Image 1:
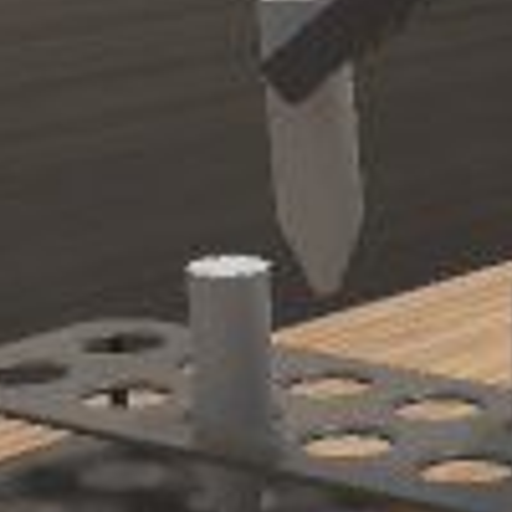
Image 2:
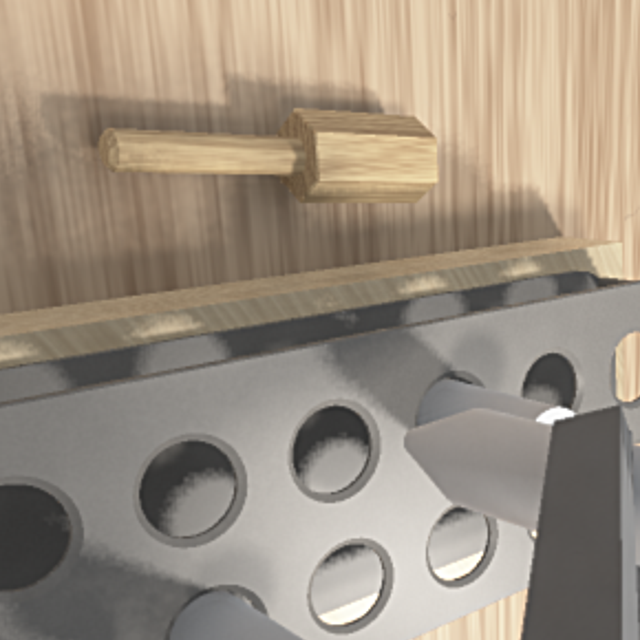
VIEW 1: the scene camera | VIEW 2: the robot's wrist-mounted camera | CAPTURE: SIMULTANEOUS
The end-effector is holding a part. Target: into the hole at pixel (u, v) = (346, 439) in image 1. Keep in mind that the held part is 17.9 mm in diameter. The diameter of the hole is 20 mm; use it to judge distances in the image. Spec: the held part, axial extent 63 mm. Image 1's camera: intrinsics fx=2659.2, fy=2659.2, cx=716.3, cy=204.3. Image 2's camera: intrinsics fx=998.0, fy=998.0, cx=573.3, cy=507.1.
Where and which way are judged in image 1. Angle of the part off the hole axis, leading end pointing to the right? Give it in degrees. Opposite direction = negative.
4
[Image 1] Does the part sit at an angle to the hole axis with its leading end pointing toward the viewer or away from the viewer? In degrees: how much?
4° toward
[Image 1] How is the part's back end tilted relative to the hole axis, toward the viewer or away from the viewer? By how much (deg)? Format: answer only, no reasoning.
4° away
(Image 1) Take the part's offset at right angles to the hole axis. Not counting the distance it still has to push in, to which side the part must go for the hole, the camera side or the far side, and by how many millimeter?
To the far side, 11.9 mm.
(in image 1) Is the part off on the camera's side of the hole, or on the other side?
the camera's side
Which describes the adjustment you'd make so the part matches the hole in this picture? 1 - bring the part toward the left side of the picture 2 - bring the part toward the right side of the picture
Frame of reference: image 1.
2
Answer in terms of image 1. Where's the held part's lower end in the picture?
(327, 292)
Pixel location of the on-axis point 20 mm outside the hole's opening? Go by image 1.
(344, 351)
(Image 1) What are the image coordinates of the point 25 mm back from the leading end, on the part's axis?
(316, 175)
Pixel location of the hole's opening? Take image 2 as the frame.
(336, 451)
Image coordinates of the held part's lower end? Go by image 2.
(412, 440)
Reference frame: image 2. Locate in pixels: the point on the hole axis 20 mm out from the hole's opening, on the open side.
(389, 471)
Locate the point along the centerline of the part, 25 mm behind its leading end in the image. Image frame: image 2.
(510, 468)
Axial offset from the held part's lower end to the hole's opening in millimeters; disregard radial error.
36.4 mm
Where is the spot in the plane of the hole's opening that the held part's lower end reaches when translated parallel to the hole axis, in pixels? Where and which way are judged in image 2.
(309, 406)
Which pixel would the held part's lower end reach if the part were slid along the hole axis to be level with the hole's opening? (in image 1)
(331, 456)
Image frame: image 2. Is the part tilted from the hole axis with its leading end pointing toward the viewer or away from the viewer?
toward
